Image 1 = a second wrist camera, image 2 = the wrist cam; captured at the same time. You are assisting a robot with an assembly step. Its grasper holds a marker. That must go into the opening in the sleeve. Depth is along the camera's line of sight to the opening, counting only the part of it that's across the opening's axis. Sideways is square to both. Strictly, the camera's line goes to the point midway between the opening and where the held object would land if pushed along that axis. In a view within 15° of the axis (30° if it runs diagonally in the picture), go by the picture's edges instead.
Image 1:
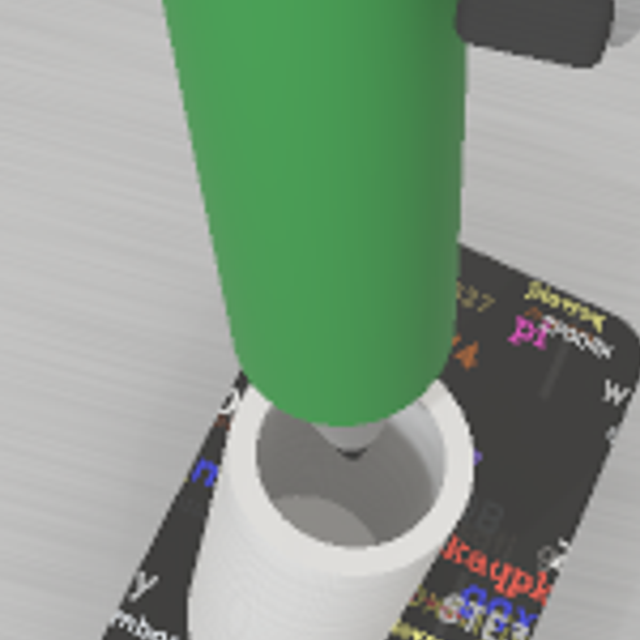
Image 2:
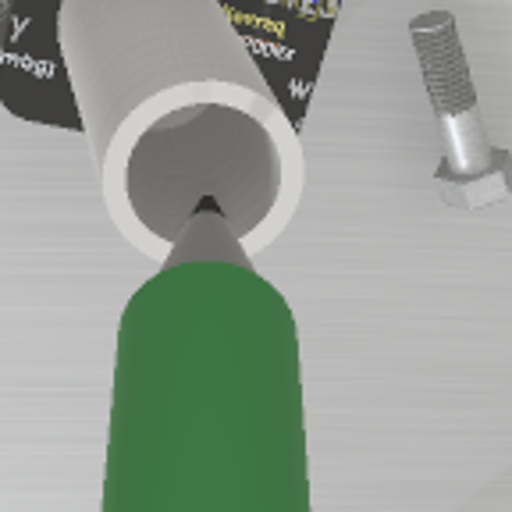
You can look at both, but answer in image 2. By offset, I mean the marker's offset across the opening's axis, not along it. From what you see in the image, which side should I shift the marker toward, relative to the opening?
The right
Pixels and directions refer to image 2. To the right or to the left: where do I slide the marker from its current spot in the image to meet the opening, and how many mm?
To the right, 1 mm
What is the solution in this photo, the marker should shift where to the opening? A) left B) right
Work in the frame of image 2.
B
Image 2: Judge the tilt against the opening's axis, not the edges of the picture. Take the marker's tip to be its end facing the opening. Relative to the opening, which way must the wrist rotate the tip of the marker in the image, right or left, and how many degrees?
Left, 9 degrees
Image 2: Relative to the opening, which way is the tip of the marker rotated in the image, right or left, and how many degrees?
Right, 9 degrees
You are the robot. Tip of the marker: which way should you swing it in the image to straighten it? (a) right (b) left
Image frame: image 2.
b
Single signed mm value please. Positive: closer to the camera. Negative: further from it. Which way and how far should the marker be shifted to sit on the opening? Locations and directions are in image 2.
1
